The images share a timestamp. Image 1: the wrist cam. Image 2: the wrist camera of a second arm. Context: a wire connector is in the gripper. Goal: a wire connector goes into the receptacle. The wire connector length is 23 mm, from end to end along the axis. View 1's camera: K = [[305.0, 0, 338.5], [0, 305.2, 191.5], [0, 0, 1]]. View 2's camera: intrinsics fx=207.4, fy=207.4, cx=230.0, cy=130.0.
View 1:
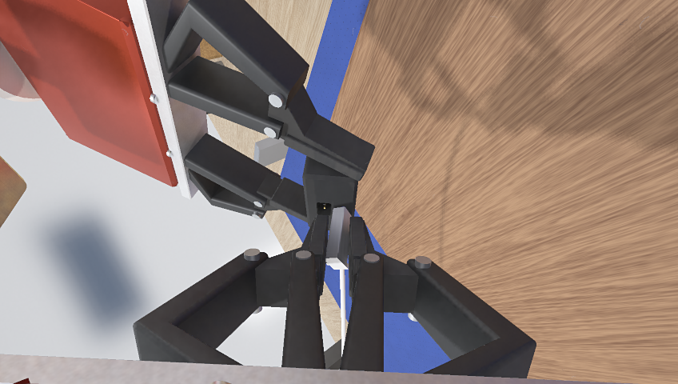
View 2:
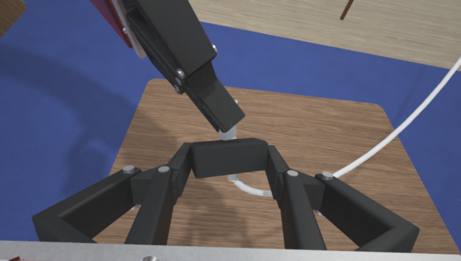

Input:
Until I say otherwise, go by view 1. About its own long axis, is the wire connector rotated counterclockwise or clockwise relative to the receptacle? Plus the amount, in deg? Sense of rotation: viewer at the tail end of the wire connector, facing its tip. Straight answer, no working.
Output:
counterclockwise, 25°
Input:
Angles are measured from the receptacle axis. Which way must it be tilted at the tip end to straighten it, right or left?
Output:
left
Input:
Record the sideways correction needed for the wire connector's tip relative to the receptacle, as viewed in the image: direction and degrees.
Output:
Left, 3°
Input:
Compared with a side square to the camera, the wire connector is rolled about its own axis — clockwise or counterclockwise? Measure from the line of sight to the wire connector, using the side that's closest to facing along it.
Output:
counterclockwise
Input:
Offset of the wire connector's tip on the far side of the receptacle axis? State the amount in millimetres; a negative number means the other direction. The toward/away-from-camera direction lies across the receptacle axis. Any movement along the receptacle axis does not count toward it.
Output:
+0.2
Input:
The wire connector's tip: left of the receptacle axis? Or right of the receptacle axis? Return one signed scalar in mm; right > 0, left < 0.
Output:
+8.2
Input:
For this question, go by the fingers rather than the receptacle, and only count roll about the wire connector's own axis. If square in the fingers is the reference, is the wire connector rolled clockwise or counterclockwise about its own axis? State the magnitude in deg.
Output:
counterclockwise, 25°
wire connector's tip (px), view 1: [343, 212]
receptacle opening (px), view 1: [324, 209]
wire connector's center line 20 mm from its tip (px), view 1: [336, 256]
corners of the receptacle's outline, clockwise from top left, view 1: [316, 202], [331, 203], [331, 215], [317, 214]
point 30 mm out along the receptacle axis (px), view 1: [315, 278]
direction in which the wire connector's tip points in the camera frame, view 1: [0.13, -0.81, 0.58]
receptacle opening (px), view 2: [230, 142]
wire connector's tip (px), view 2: [227, 139]
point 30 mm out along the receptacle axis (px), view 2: [228, 87]
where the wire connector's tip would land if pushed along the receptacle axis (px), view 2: [227, 140]
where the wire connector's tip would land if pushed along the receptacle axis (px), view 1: [343, 211]
